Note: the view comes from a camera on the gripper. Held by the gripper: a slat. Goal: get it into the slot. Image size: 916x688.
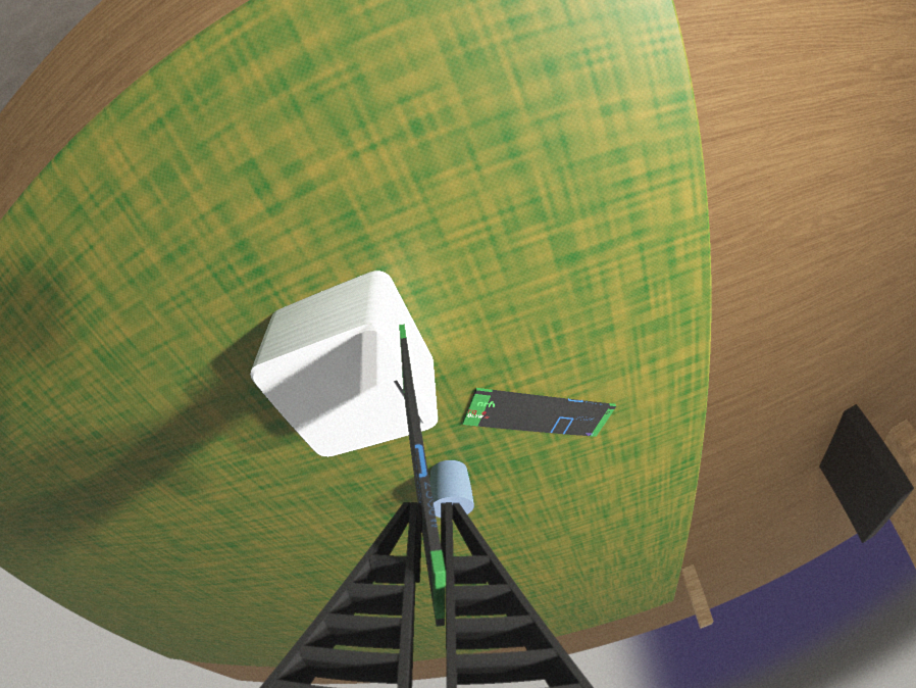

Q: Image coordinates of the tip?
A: [403, 358]

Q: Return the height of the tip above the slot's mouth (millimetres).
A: 11.6 mm

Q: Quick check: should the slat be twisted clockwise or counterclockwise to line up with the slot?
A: counterclockwise

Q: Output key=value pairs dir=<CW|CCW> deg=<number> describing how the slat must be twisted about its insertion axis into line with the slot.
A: dir=CCW deg=21

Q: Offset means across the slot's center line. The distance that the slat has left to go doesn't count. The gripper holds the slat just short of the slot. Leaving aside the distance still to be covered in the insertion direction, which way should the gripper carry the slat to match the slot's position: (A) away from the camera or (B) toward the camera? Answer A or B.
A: A

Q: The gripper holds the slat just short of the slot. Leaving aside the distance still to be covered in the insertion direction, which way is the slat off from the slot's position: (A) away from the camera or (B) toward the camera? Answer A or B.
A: B

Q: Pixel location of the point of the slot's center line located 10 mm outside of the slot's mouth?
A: [408, 421]

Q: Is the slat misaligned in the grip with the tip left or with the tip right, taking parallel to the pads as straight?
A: Left

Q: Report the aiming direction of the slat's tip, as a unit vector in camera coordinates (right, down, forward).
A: [-0.14, -0.53, 0.83]

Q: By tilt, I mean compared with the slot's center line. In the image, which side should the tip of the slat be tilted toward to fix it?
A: Right

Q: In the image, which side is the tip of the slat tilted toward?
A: Left

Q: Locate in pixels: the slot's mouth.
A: [408, 403]

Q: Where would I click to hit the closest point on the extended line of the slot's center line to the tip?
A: [408, 424]

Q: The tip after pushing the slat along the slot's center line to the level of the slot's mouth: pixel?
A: [403, 338]

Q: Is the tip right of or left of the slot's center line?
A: Left

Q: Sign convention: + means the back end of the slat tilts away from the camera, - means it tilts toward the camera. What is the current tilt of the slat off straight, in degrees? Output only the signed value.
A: -6

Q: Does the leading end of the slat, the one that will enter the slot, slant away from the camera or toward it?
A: away
